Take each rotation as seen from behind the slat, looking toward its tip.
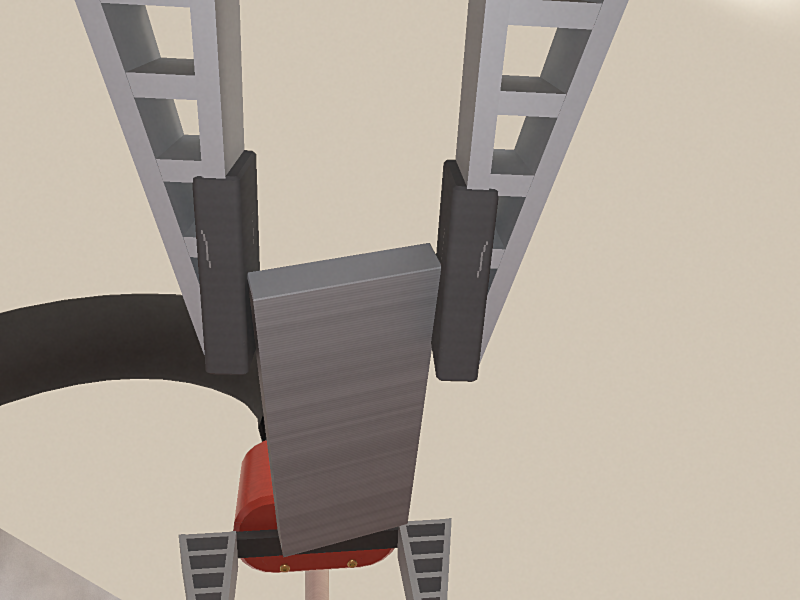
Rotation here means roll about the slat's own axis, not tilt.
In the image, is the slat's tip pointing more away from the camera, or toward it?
Away

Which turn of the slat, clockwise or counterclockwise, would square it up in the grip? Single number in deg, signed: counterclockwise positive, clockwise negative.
-17
